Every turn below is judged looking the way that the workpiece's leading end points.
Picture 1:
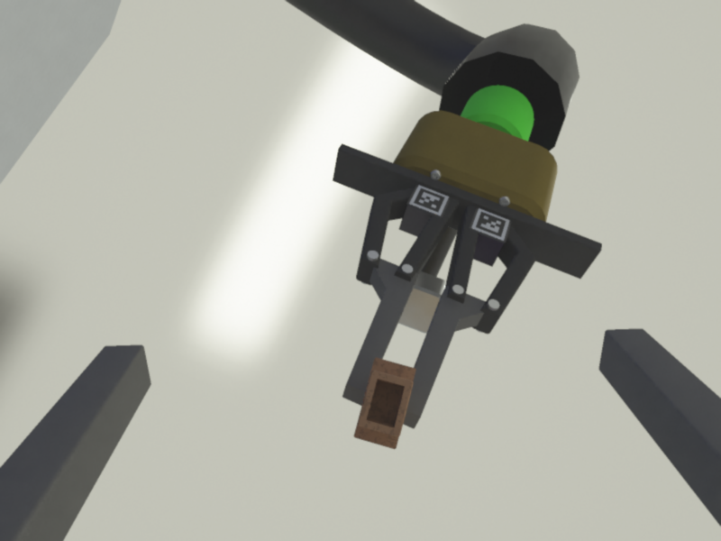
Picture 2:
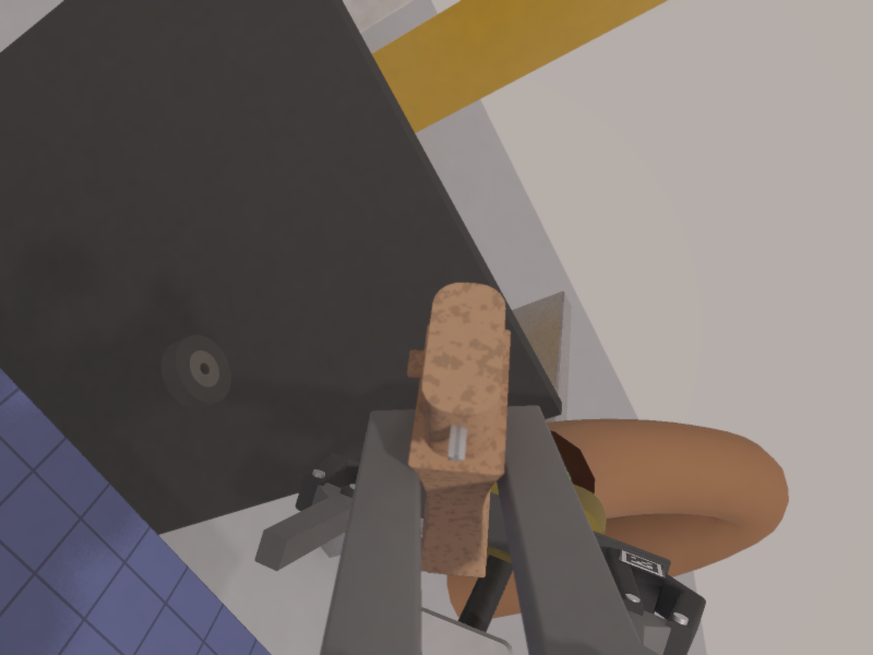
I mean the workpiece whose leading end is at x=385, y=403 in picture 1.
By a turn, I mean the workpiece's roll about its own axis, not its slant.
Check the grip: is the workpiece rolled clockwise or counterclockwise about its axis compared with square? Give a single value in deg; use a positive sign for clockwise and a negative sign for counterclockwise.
7.9

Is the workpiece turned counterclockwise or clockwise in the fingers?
Clockwise
